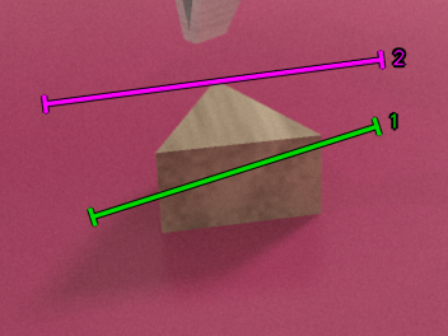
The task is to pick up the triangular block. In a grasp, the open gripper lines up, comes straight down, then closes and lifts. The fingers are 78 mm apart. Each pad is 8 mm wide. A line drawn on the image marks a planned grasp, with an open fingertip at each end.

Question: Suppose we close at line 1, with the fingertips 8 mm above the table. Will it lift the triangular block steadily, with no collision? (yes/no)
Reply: yes
